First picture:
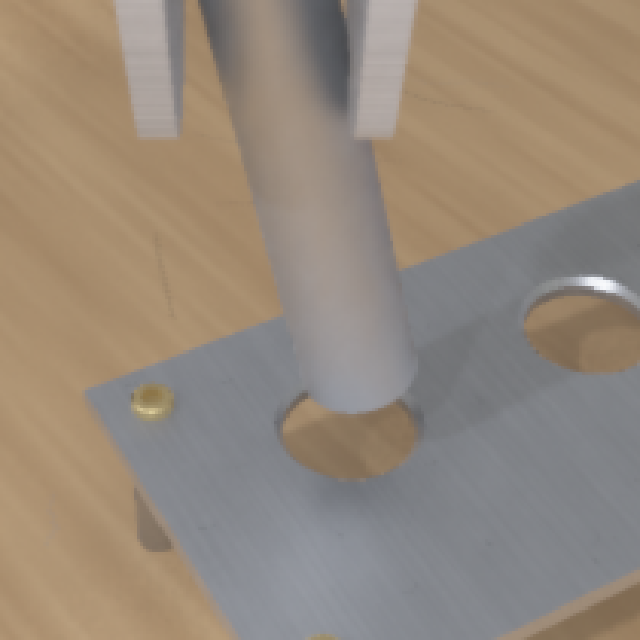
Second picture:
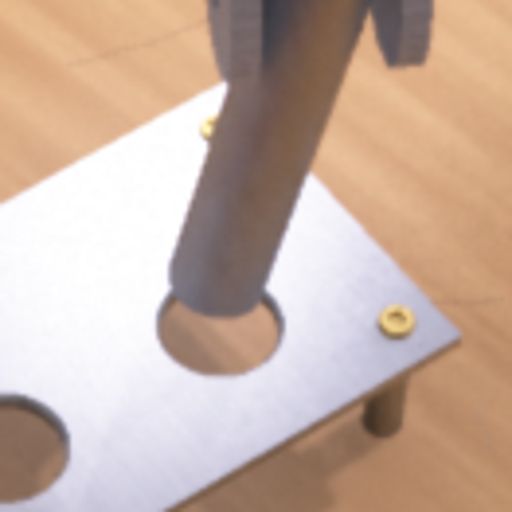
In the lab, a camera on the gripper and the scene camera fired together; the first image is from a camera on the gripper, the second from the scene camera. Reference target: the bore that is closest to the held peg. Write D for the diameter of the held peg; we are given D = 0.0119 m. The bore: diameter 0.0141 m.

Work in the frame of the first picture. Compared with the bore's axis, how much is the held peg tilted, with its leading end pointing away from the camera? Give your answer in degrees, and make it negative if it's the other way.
4
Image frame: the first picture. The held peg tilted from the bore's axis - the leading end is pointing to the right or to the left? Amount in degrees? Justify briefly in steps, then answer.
Leading end at (359, 368)
30 mm back along its center line: (305, 146)
If it were straight, that would be at (369, 131)
The difference has a component of 62.6 px to the left
At about 10.97 px/mm, that's 62.6 / 10.97 = 5.7 mm
Its upper end leans asin(5.7 / 30) = 11° that way, so its leading end points to the right
=> right, 11°
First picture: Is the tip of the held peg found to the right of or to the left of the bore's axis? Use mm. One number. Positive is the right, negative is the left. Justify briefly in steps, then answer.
Leading end at (359, 368), bore at (349, 422)
Gap along the axis ≈ 8.4 mm
Pushed straight in, it lands at (357, 425)
Its miss has a component of 7.7 px to the right
Scale that way ≈ 9.62 px/mm
Offset = 7.7 / 9.62 = 0.8 mm
=> 0.8
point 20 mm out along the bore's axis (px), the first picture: (354, 278)
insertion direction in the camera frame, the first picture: [0.00, 0.82, 0.57]
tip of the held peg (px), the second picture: (215, 279)
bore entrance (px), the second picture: (219, 324)
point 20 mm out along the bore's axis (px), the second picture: (226, 221)
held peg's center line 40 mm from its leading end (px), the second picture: (298, 42)
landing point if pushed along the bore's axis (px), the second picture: (212, 321)
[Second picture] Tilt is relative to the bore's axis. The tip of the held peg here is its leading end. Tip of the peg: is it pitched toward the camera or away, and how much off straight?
Toward, 5°
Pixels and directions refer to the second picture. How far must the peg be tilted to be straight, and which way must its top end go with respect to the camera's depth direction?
5 degrees, top end toward the camera
